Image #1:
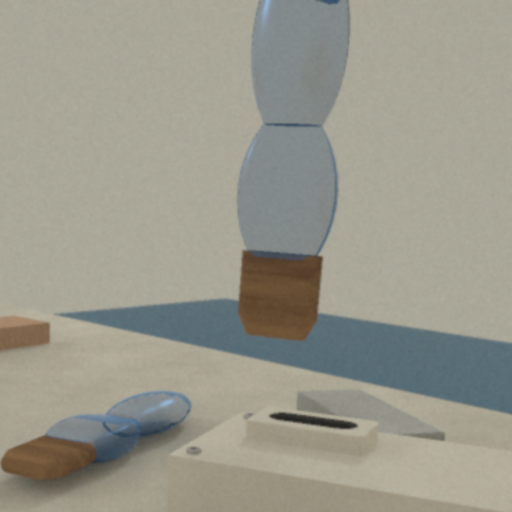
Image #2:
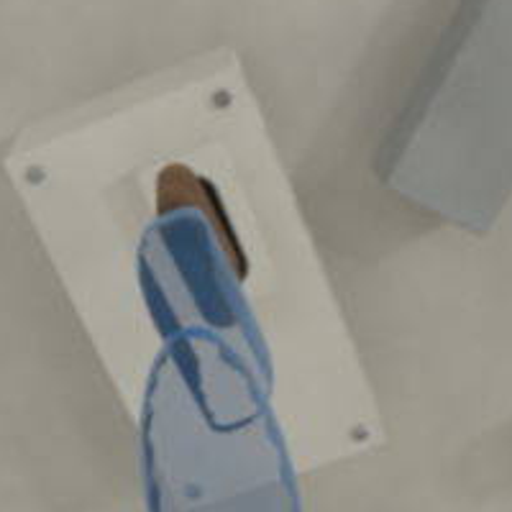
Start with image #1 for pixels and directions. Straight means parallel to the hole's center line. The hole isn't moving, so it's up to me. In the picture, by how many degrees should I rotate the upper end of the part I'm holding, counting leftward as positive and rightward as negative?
2°
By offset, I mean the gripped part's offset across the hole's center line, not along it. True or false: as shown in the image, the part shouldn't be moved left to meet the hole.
True
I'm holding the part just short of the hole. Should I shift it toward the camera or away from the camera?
I should shift it toward the camera.
